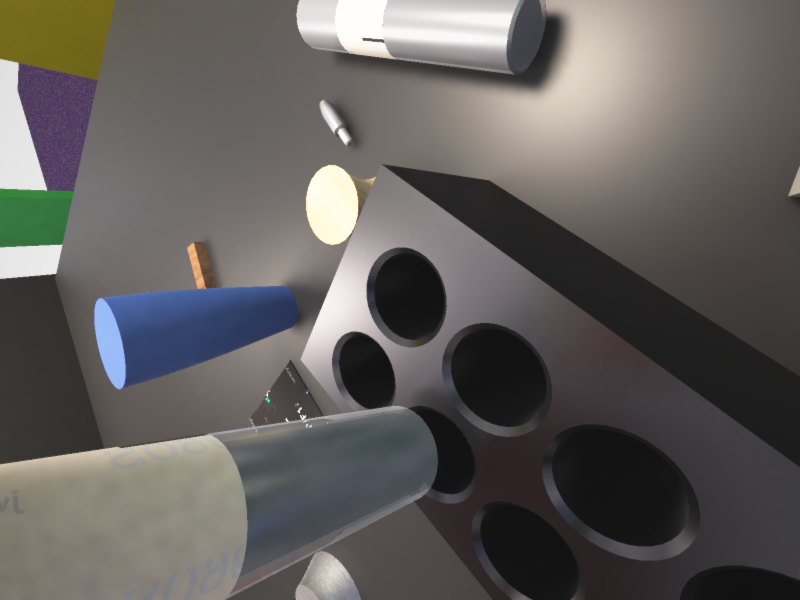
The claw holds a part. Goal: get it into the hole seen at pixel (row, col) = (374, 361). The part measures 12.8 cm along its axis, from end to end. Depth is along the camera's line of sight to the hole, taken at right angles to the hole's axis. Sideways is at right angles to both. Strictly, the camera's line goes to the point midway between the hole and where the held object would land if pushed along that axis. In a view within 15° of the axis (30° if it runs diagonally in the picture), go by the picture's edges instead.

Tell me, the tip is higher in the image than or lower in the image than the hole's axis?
Lower

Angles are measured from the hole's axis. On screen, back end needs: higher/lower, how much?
Lower, 12.2°
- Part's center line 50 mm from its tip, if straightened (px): (257, 556)
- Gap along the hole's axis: 12 mm
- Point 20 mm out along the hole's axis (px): (320, 392)

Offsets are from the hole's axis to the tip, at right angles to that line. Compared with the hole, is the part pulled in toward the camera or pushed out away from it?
Pulled in

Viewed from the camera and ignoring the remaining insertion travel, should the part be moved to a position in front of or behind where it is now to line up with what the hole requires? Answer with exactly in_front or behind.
behind
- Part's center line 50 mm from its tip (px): (266, 494)

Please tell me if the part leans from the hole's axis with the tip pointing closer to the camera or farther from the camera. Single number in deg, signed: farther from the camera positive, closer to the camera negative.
12.4

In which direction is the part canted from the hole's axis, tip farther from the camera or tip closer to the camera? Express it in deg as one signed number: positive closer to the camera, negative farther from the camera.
-12.4
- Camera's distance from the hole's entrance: 14.8 cm
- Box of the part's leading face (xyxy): [368, 410, 435, 495]
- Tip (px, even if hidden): (399, 451)
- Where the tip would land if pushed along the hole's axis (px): (421, 436)
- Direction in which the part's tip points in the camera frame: [0.60, 0.14, 0.79]
